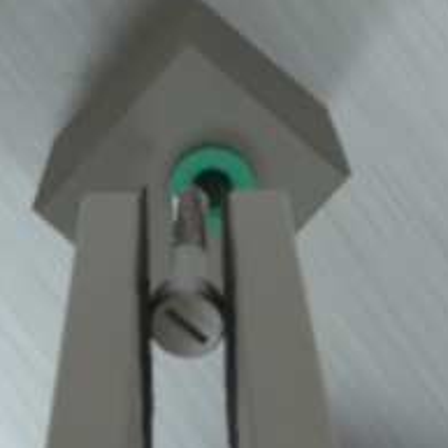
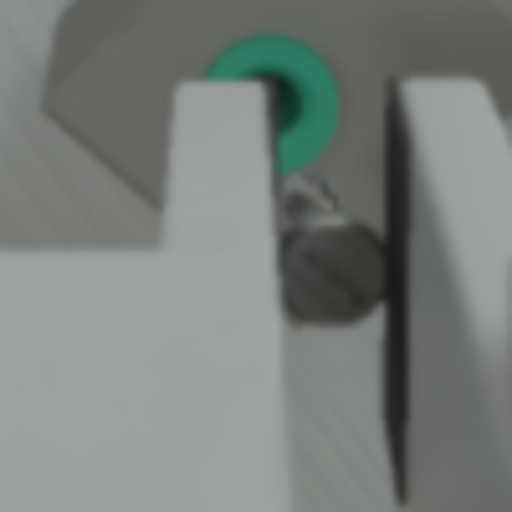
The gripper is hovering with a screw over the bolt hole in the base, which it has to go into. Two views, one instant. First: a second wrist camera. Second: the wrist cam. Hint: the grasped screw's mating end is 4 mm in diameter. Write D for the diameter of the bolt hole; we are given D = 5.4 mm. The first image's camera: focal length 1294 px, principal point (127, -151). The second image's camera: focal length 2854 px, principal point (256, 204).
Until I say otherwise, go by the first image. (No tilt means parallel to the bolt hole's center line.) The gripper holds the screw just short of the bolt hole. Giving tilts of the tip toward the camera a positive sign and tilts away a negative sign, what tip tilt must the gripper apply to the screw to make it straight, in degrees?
-6°
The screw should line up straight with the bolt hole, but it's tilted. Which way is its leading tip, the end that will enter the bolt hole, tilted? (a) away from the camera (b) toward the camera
b
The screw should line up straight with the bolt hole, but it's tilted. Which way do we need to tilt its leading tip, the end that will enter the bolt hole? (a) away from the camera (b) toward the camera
a
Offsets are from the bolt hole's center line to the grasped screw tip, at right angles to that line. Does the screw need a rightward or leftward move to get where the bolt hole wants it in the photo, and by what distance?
Rightward, 2.7 mm
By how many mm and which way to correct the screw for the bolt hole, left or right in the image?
2.7 mm right
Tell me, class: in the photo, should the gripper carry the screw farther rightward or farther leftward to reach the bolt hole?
It should carry it farther rightward.
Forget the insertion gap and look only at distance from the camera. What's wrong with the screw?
Too close to the camera.
